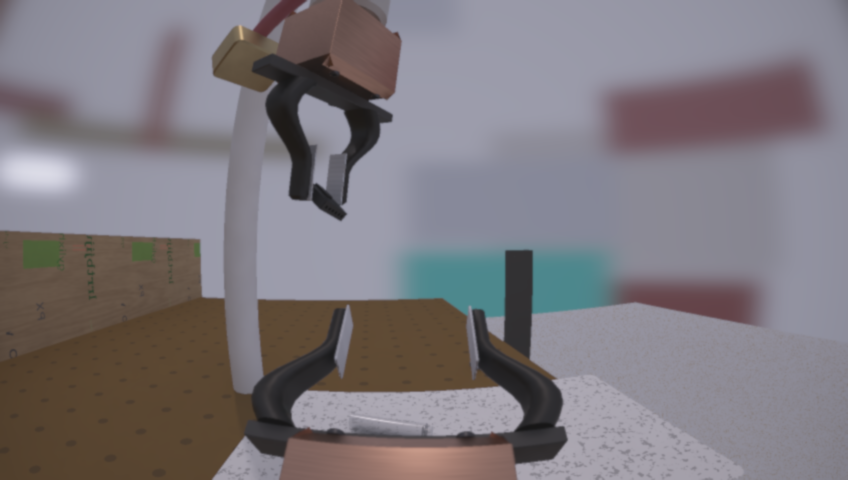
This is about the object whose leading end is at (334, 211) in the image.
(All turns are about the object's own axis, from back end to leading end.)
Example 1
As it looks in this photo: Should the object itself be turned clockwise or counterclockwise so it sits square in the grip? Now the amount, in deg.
Counterclockwise, 17°
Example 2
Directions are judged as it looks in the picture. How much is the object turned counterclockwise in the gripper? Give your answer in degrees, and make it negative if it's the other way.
-17
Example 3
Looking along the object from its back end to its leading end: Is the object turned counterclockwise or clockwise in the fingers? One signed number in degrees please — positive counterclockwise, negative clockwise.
17
